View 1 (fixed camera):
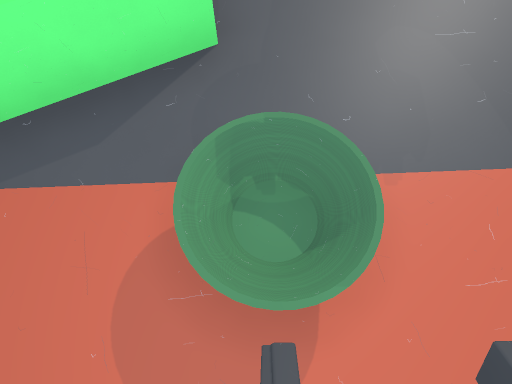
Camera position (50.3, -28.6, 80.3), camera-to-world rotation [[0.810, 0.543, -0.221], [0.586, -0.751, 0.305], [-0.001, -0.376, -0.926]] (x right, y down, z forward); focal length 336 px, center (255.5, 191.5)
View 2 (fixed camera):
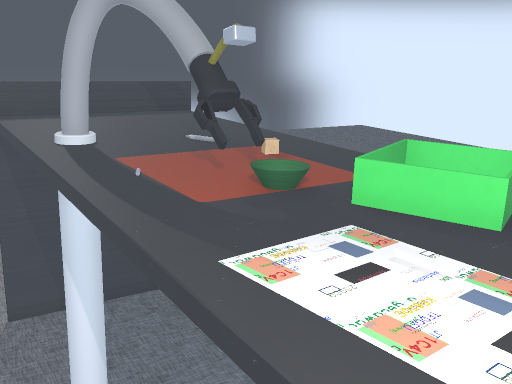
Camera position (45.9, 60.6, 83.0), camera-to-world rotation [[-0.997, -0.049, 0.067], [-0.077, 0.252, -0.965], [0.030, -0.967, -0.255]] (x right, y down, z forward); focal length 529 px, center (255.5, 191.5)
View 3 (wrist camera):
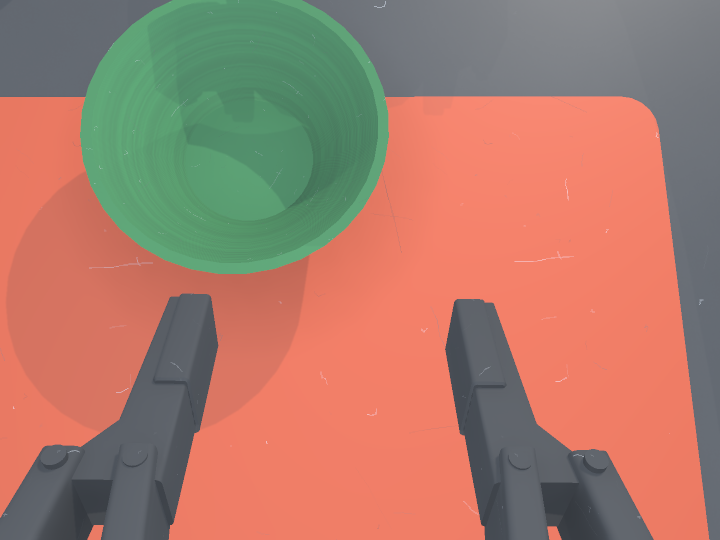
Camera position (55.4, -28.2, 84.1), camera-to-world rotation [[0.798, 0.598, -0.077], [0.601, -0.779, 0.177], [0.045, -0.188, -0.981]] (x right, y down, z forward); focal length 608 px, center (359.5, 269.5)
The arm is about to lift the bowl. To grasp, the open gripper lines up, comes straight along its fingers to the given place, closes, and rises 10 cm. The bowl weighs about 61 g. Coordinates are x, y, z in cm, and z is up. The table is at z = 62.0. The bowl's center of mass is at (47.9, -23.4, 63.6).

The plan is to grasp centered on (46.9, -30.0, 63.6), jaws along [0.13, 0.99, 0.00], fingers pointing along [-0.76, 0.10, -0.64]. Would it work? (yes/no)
no
